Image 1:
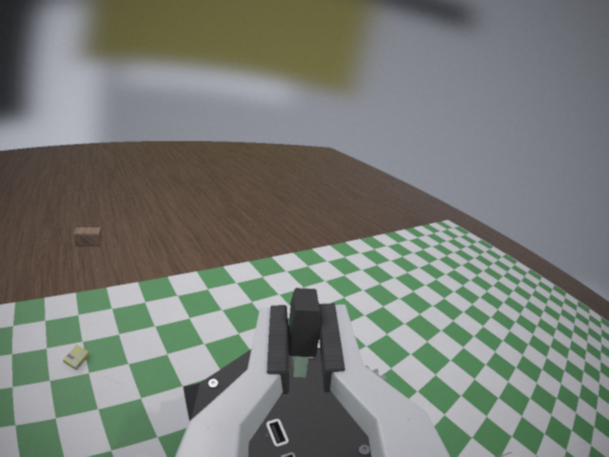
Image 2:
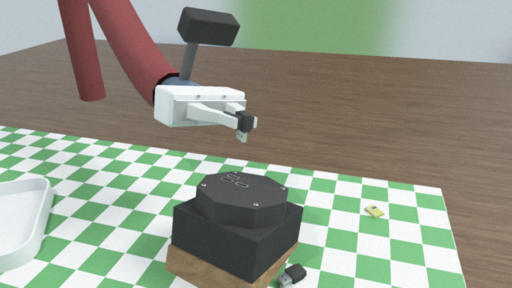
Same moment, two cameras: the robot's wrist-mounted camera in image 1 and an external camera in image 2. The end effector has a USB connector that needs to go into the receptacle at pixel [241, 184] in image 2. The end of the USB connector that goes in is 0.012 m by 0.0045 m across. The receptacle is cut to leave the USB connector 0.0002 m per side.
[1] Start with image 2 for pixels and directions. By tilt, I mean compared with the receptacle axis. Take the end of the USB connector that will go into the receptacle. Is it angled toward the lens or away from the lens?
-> Away from the lens
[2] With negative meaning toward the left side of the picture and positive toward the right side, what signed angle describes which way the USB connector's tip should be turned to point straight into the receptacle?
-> +2°
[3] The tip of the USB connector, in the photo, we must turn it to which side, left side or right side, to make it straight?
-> right
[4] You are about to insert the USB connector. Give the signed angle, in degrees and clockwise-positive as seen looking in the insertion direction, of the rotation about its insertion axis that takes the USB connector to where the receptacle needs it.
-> -20°
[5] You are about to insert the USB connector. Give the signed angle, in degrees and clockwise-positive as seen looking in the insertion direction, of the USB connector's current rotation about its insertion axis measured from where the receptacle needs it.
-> +20°
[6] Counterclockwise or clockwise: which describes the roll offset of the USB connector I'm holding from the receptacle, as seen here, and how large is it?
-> Clockwise, 20°.
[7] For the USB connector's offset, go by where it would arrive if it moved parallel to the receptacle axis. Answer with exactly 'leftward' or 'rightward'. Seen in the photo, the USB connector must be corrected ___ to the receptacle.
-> rightward
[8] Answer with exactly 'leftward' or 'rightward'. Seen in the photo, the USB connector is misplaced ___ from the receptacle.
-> leftward
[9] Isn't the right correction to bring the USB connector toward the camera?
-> No
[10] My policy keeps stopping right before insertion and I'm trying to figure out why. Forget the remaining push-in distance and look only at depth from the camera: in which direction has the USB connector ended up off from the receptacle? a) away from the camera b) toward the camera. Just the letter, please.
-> b
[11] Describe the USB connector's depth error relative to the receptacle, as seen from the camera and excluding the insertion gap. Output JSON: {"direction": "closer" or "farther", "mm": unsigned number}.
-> {"direction": "closer", "mm": 11.5}
